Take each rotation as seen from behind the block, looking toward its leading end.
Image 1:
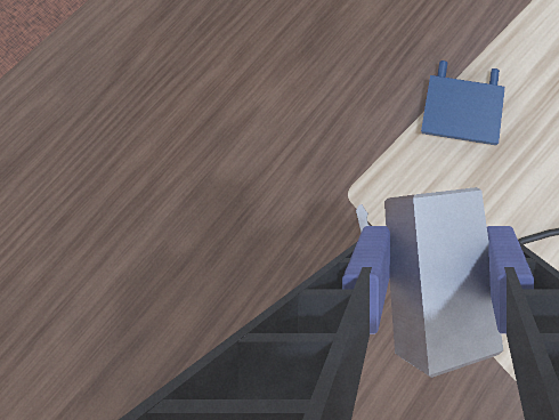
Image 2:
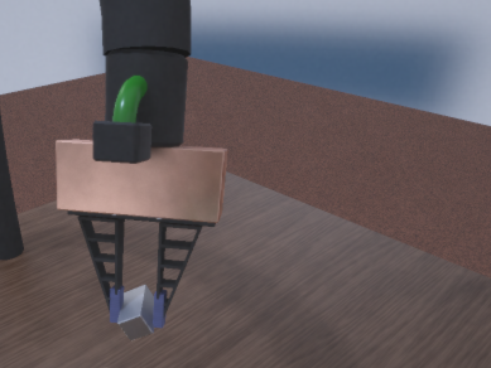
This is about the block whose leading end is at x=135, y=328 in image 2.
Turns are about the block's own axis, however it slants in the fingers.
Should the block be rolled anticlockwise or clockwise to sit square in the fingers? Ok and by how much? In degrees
anticlockwise, 27.4°

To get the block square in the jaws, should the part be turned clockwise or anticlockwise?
anticlockwise
